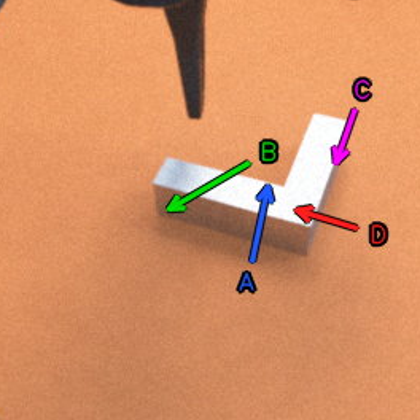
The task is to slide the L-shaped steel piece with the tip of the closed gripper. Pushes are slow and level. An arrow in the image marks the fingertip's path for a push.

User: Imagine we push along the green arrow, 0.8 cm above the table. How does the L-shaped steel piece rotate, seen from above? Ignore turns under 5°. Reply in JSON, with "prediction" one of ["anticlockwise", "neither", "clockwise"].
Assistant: {"prediction": "anticlockwise"}
